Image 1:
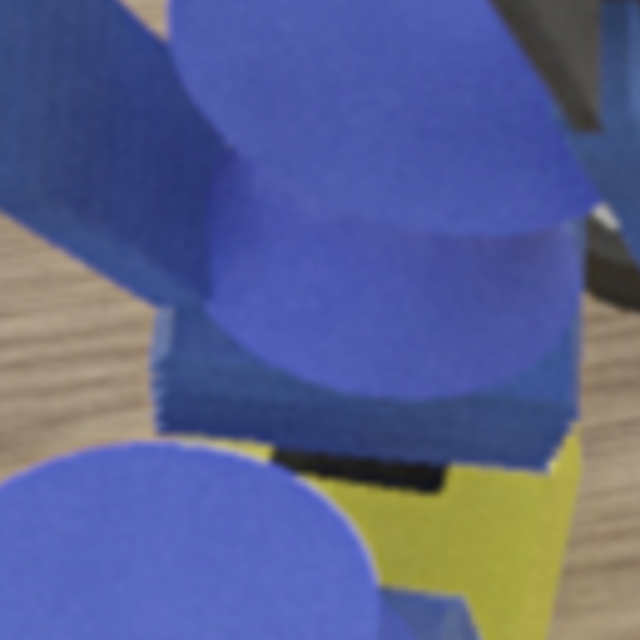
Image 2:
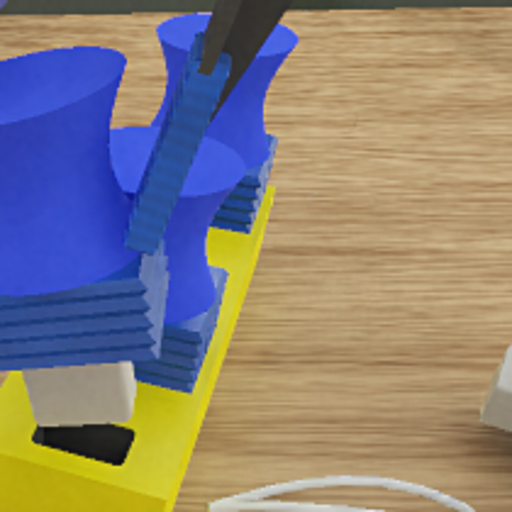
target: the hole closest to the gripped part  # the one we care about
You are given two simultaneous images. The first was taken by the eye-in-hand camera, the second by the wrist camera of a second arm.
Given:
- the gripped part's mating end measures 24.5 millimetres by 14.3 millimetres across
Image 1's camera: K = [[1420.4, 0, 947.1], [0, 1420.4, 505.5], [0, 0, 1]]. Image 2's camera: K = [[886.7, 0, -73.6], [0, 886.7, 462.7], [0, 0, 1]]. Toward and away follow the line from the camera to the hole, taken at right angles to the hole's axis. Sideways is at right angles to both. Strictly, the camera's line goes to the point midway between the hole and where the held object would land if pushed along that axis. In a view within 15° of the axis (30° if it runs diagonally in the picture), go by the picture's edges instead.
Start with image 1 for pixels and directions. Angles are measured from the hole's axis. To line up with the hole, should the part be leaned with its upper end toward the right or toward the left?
Its upper end should be leaned toward the left.
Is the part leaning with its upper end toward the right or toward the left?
Its upper end is leaning toward the right.
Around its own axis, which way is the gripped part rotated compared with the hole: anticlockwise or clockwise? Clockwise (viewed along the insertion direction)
anticlockwise
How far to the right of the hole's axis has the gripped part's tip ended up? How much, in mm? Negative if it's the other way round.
0.2
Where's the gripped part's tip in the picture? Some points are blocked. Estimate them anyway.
(355, 409)
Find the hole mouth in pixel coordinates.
(366, 439)
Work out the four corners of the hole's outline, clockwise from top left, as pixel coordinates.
(291, 380), (465, 408), (442, 499), (264, 471)
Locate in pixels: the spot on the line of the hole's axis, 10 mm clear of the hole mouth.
(353, 410)
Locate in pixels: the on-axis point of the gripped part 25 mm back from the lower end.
(372, 331)
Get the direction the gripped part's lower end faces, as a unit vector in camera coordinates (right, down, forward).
[-0.43, 0.34, 0.84]
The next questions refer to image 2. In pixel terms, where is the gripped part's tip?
(86, 407)
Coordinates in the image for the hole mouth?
(83, 436)
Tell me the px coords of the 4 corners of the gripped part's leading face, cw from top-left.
(45, 393), (134, 387), (129, 422), (37, 427)
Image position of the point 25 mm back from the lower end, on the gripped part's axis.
(68, 326)
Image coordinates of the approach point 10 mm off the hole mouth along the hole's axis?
(86, 407)
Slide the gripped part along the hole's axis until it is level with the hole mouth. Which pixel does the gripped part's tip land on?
(82, 436)
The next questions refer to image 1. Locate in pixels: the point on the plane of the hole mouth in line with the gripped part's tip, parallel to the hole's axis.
(368, 438)
